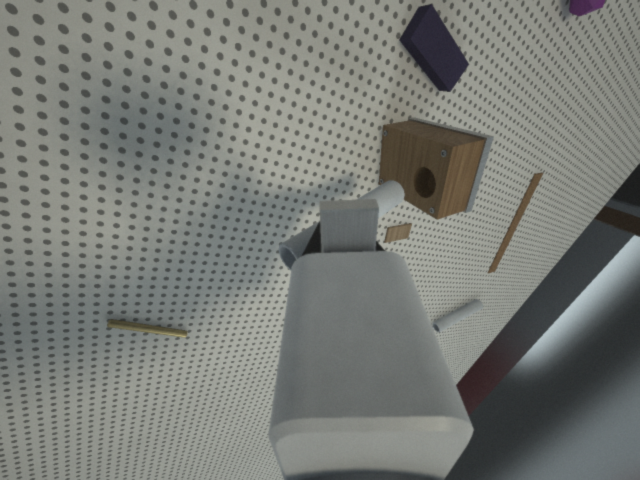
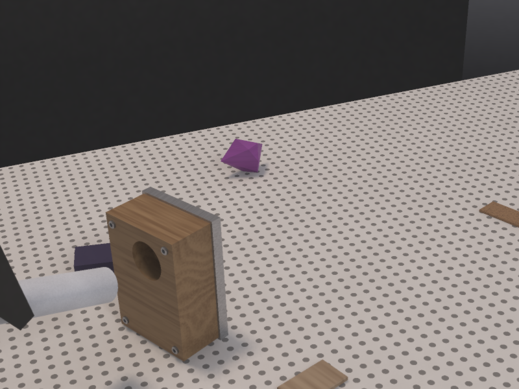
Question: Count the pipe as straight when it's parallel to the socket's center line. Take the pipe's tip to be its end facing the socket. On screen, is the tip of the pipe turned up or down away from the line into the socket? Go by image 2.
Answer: down
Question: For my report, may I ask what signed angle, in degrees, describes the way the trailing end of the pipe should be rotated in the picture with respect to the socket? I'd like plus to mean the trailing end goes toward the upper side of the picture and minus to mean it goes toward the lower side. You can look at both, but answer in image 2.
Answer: -15°
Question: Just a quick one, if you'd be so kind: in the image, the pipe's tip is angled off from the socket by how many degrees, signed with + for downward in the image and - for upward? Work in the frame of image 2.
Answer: +15°
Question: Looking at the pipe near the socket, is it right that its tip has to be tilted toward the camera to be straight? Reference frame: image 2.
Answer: Yes
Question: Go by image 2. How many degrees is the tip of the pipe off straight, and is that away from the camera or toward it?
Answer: 14°, away from the camera
